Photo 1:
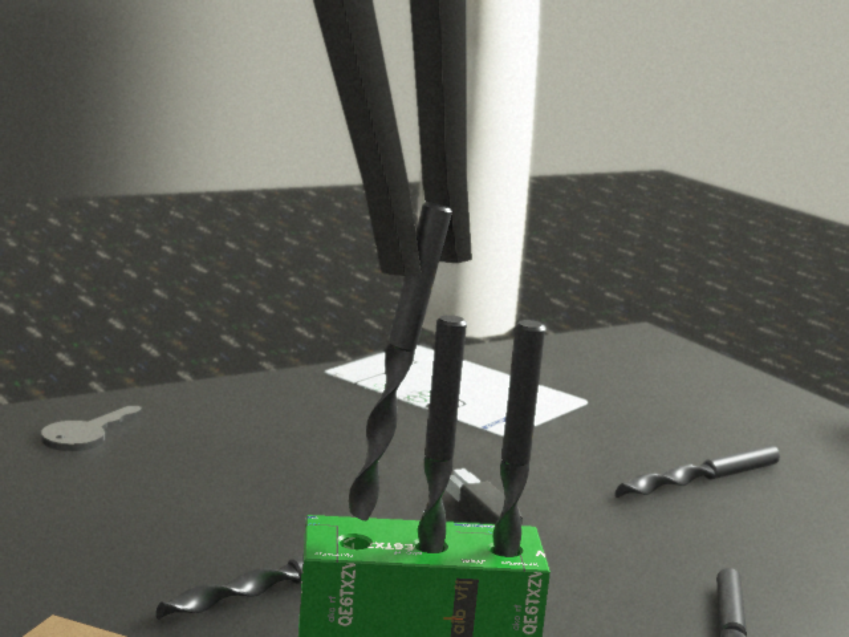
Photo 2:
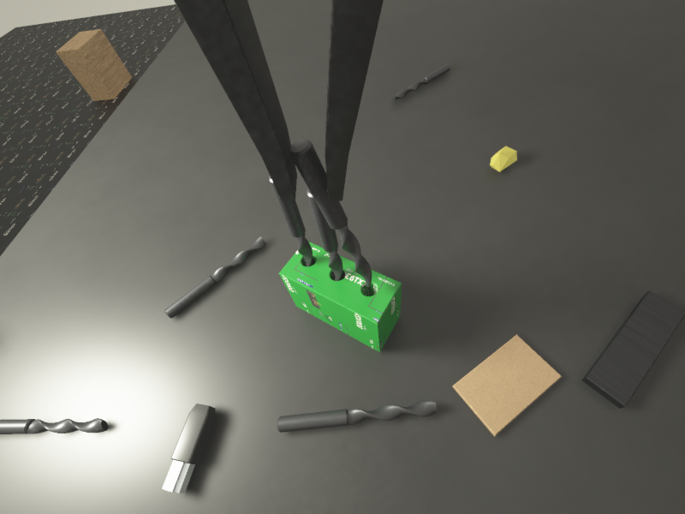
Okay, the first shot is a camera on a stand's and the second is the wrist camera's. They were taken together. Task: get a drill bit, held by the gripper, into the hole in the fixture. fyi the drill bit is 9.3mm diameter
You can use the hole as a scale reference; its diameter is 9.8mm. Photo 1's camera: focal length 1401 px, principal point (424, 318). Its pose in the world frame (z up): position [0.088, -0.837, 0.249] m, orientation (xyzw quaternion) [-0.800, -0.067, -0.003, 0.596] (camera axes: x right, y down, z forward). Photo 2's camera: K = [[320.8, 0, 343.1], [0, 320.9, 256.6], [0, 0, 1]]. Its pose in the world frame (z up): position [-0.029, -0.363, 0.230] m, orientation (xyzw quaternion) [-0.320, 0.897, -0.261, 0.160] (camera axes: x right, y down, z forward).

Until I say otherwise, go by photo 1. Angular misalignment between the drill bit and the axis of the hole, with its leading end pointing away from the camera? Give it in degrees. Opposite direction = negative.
-6

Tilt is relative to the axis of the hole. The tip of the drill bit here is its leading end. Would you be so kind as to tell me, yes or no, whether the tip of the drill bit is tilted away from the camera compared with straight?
No

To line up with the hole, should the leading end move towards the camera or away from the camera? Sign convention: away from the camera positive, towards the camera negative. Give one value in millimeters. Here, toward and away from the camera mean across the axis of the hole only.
0.6

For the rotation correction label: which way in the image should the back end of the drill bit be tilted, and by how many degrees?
Left, 10°

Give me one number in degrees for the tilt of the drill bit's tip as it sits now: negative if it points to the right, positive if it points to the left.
+10°
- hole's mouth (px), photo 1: (354, 541)
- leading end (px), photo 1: (358, 515)
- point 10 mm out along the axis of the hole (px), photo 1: (357, 512)
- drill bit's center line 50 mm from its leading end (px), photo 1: (396, 364)
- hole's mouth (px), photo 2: (369, 289)
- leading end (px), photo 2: (368, 280)
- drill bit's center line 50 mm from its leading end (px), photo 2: (342, 230)
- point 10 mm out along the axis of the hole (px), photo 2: (368, 281)
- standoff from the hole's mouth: 9.4 mm
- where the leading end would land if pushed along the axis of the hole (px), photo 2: (369, 287)
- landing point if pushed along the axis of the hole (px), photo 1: (356, 542)

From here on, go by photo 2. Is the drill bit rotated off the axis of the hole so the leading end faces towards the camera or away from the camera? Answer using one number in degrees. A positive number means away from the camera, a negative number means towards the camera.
-1
